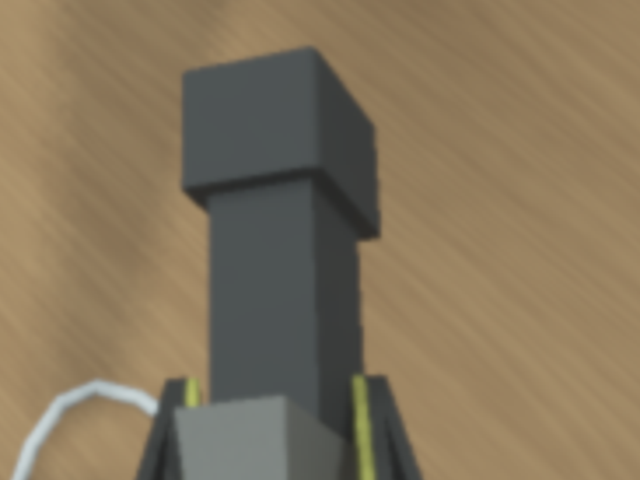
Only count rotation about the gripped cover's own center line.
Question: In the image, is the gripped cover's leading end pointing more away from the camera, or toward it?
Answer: Away
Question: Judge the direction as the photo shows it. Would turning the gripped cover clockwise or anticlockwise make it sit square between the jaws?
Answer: Clockwise
